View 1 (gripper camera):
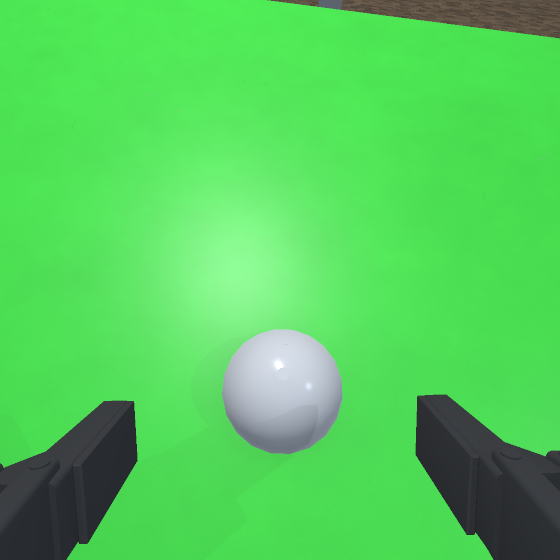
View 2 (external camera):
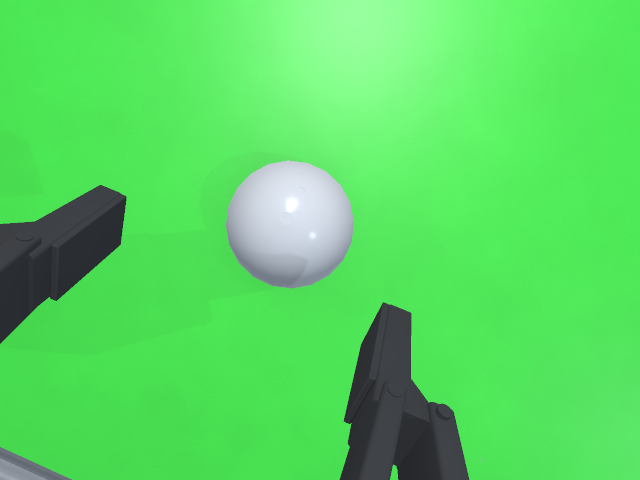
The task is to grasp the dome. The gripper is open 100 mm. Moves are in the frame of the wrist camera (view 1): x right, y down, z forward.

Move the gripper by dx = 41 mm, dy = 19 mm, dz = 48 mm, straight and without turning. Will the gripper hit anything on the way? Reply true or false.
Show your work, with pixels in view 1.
Path of the gripper's tip: (276, 427) to (363, 428)
Height above the table: 56 mm to 5 mm
After 55 mm, a finger hits the dome at (242, 418).
Answer: true

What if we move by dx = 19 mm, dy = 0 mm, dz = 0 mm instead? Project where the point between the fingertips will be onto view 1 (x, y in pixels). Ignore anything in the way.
(329, 427)

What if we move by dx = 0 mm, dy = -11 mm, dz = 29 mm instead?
(277, 377)
